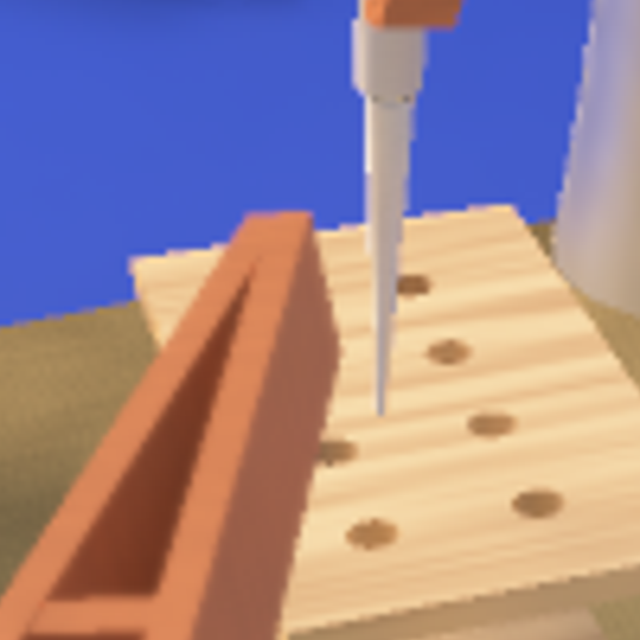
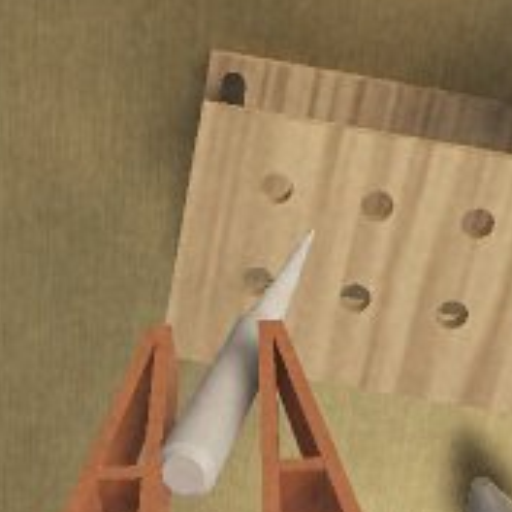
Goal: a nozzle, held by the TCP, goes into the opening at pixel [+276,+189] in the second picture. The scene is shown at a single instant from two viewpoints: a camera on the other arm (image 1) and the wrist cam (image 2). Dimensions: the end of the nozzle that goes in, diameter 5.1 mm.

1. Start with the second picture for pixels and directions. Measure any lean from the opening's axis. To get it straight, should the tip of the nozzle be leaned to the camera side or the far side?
Lean it 3° to the camera side.
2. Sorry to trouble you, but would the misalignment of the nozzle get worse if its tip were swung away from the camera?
Yes
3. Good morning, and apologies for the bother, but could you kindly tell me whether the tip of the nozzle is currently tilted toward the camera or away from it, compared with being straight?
Away
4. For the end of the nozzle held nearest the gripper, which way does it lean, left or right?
left
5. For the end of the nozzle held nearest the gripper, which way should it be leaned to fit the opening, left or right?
right
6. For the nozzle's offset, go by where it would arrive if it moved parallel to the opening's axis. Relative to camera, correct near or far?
Near
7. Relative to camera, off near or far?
Far
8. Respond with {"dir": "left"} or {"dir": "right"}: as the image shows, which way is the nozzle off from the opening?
{"dir": "right"}
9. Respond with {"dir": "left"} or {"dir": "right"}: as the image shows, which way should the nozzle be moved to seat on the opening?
{"dir": "left"}
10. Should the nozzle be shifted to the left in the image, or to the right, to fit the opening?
It should be shifted to the left.
